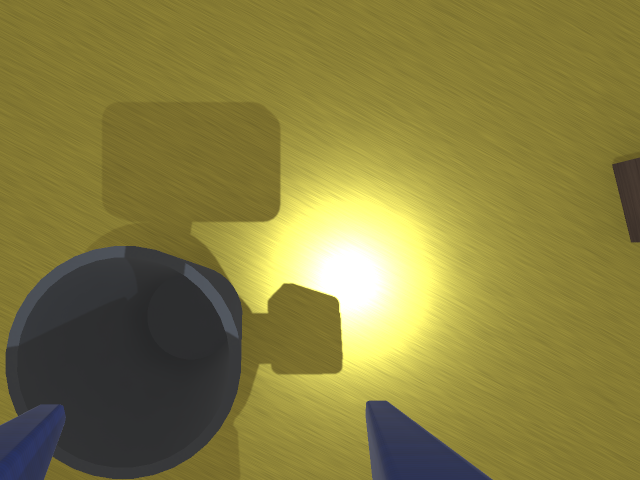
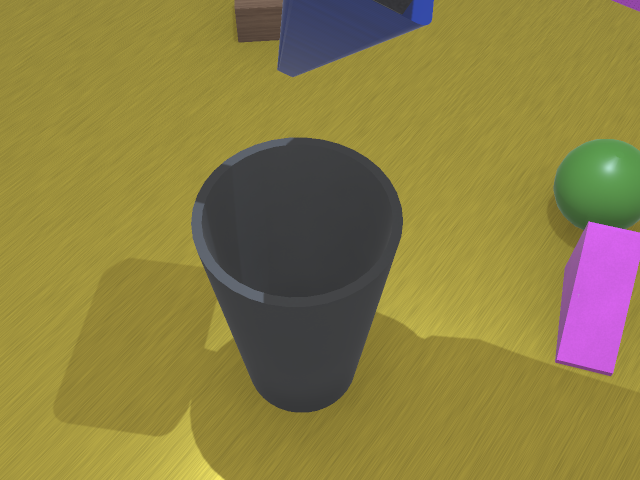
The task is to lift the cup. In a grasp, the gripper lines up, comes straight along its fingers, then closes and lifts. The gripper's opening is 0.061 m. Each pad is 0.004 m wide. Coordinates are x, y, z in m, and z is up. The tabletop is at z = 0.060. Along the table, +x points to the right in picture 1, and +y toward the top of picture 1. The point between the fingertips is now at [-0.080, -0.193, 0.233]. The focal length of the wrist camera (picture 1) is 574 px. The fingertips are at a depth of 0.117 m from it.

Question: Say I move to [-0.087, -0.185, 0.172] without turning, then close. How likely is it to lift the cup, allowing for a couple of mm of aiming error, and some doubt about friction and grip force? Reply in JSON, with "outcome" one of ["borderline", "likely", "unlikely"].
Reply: {"outcome": "borderline"}

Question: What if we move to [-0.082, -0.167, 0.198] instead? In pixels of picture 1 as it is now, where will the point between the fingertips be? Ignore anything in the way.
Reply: [226, 273]

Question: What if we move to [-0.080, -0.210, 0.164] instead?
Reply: [247, 399]

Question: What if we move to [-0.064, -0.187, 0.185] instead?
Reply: [294, 339]
